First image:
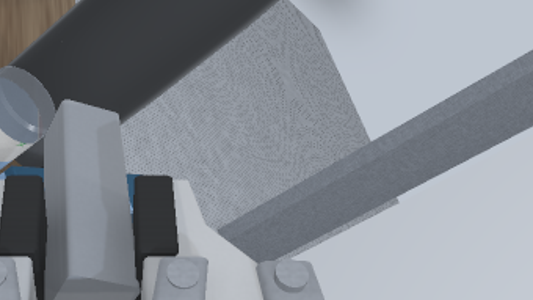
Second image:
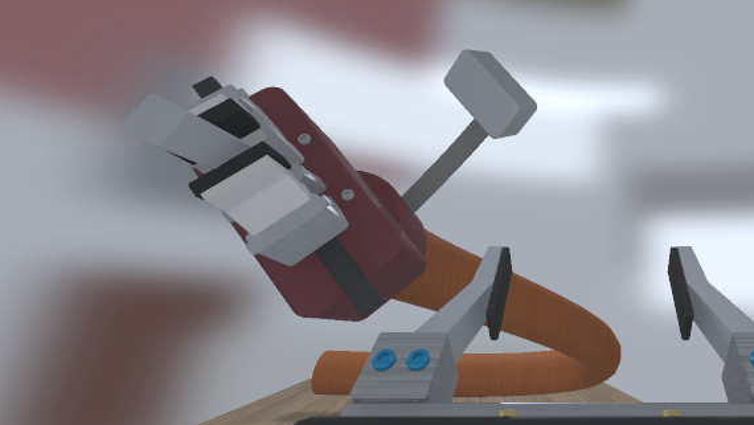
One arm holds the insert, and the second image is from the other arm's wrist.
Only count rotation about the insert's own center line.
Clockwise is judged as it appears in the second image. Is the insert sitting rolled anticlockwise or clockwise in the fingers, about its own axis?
Anticlockwise
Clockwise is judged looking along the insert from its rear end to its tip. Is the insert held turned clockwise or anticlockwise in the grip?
Clockwise
